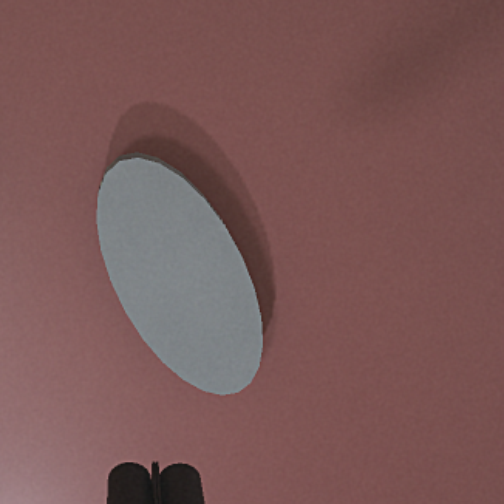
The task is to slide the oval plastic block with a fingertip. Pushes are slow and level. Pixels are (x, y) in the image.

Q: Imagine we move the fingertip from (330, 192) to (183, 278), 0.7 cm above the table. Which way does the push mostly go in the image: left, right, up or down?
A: left

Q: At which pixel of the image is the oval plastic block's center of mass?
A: (181, 279)

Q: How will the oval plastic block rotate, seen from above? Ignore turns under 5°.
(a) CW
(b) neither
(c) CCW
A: b
